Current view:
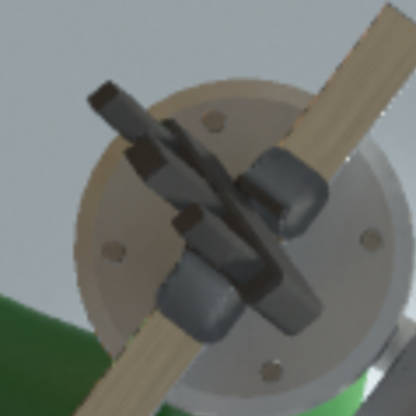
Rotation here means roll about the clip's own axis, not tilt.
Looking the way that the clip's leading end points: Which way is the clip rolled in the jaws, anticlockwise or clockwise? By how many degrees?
Anticlockwise, 16 degrees

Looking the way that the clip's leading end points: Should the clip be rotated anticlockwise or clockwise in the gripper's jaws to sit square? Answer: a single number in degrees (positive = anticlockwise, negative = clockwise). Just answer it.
-16

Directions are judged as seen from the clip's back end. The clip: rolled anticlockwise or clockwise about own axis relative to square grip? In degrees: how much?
Anticlockwise, 16 degrees

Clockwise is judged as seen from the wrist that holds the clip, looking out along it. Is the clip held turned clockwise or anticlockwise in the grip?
Anticlockwise
